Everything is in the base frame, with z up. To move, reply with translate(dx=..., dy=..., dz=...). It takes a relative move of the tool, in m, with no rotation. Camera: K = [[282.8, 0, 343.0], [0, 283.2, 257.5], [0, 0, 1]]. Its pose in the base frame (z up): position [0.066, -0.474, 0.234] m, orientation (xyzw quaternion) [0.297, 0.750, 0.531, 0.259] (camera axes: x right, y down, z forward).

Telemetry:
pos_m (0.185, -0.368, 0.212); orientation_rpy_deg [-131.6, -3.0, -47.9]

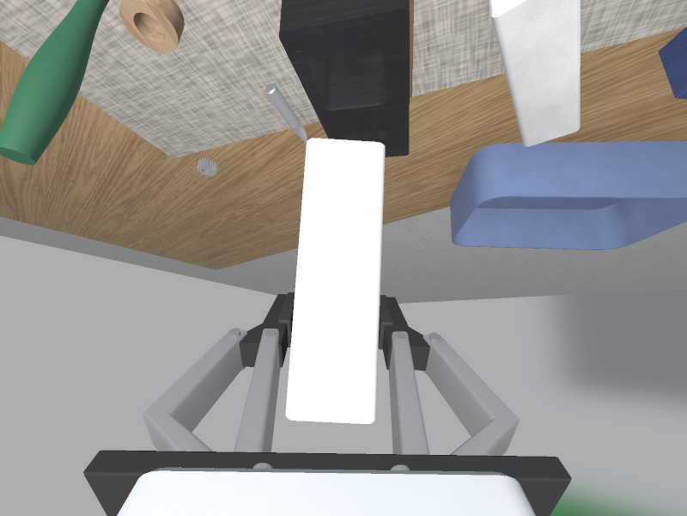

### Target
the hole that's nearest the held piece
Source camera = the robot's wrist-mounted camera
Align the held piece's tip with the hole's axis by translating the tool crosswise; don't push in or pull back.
translate(dx=0.002, dy=0.003, dz=-0.001)
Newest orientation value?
[-131.6, -3.0, -47.9]
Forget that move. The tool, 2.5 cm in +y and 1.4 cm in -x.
translate(dx=-0.014, dy=0.025, dz=0.000)
